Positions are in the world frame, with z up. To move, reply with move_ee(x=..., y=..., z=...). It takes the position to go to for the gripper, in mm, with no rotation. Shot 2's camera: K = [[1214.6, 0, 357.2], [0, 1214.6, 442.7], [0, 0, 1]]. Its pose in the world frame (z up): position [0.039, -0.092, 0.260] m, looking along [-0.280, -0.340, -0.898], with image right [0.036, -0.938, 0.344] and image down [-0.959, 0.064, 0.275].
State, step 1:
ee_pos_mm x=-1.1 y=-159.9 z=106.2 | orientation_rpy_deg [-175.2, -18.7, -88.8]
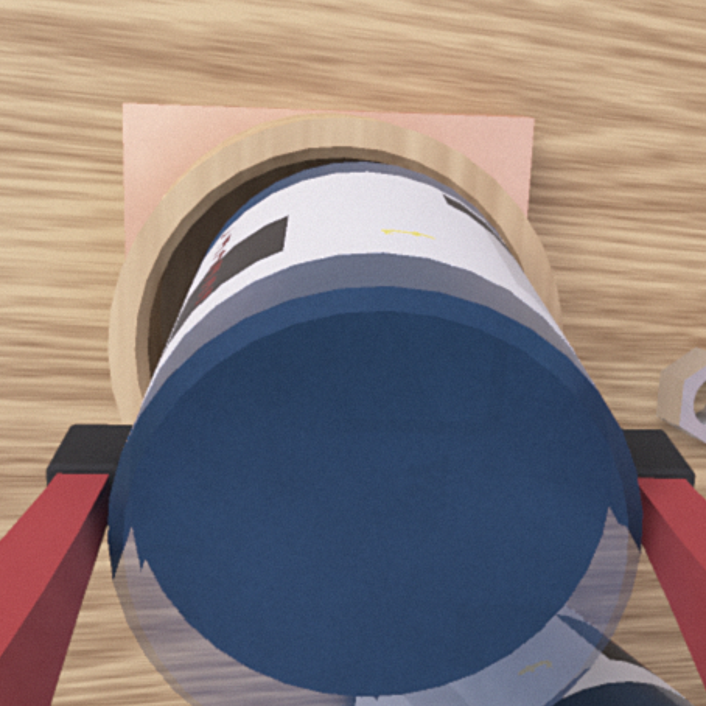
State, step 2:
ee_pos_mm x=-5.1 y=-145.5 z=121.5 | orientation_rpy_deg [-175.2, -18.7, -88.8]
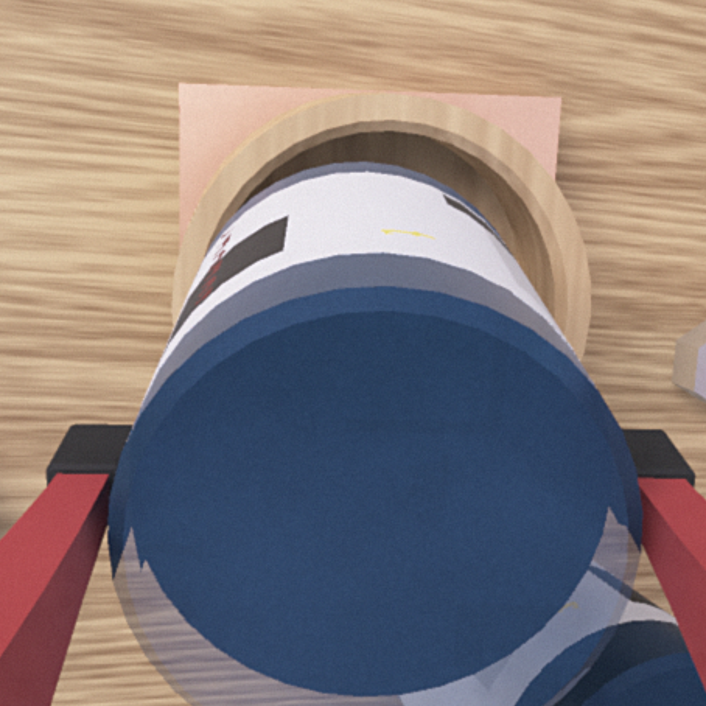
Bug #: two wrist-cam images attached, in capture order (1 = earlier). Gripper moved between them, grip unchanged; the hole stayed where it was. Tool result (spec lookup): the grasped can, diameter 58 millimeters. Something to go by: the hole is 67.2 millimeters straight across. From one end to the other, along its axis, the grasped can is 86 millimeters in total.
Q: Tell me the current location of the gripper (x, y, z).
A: x=-5.1 y=-145.5 z=121.5
